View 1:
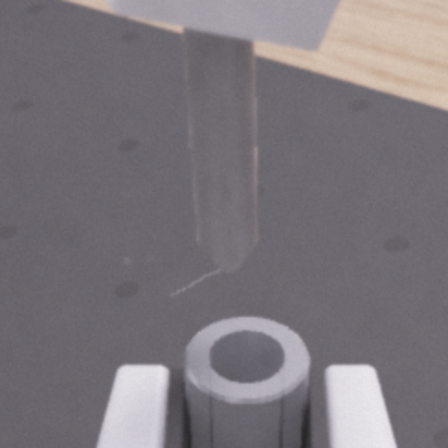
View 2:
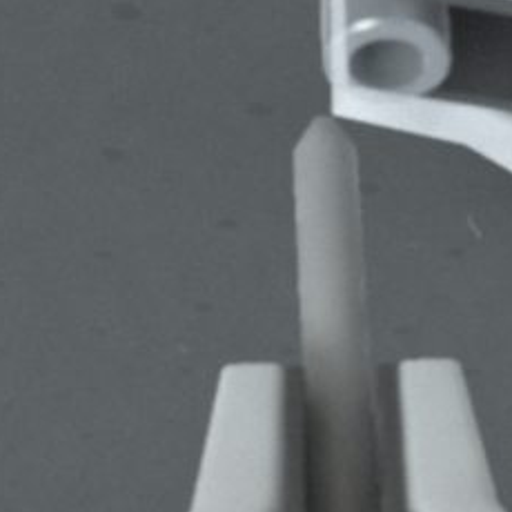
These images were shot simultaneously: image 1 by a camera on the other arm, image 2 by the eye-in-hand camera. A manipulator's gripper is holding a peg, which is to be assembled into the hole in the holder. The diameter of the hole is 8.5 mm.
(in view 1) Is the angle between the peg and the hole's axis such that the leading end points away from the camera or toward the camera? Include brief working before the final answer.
If it were straight, the peg would be seen about 51° from end-on
It's seen about 49° from end-on
Its back end leans 51 - 49 = 2° toward the camera, so its leading end points away from the camera
Final answer: Away

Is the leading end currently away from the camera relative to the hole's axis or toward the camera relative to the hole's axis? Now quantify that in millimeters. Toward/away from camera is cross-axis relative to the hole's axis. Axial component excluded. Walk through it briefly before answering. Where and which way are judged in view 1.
View 1: leading end at (228, 265), hole at (246, 356)
View 2: leading end at (323, 121), hole at (386, 64)
Let g be the gap along the axis, d the offset away from view 1's camera, and s the offset to the right in view 1
s ≈ -1.9 mm
In view 1 it looks 9.8 mm out along the axis: 0.73 g + 0.69 d + 0.01 s = 9.8
In view 2 it looks -6.9 mm across the axis (right is positive): -0.95 d + 0.31 s = -6.9
Solving: g = 7.2 mm, d = 6.6 mm
Final answer: 6.6 mm away

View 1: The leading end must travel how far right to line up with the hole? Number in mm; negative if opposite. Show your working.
Leading end at (228, 265), hole at (246, 356)
Gap along the axis ≈ 7.2 mm
Pushed straight in, it lands at (229, 315)
Its miss has a component of 17.0 px left
Scale that way ≈ 8.98 px/mm
Offset = 17.0 / 8.98 = 1.9 mm
Final answer: +1.9

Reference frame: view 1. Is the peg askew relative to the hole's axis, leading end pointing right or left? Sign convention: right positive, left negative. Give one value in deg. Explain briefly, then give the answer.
Leading end at (228, 265)
20 mm back along its center line: (221, 107)
If it were straight, that would be at (226, 103)
The difference has a component of 4.7 px left
At about 10.37 px/mm, that's 4.7 / 10.37 = 0.5 mm
Its back end leans asin(0.5 / 20) = 1° that way, so its leading end points right
Final answer: +1

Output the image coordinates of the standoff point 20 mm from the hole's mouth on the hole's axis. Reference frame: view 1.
(246, 206)

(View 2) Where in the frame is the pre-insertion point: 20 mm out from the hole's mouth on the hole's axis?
(393, 222)

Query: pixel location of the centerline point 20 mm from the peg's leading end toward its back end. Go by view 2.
(332, 289)

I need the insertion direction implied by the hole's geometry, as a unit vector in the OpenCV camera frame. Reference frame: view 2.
[-0.03, -0.91, 0.41]

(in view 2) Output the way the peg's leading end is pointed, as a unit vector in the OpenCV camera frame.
[-0.06, -0.92, 0.39]

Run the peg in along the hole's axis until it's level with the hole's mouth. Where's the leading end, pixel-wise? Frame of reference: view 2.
(322, 66)
